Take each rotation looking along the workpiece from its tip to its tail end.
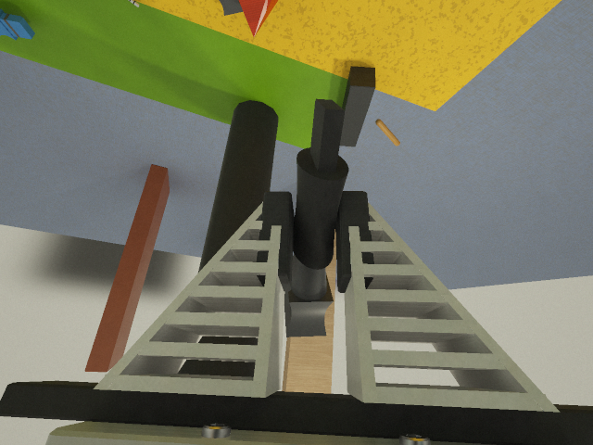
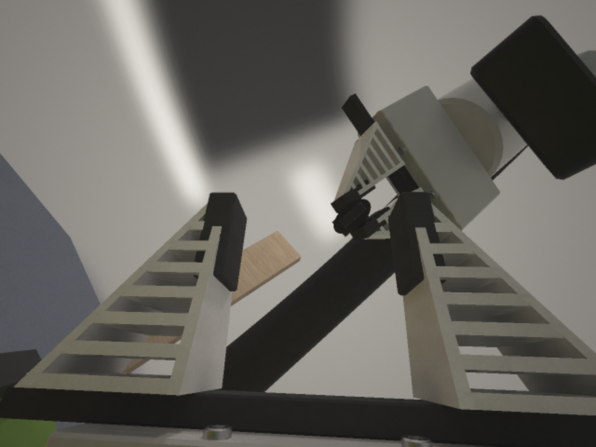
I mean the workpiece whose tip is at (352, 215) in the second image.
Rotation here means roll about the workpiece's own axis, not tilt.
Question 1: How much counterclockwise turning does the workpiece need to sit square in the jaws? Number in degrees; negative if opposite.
-9
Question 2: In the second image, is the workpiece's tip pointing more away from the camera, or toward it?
Toward
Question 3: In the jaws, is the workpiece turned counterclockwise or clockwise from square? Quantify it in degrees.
Counterclockwise, 9°
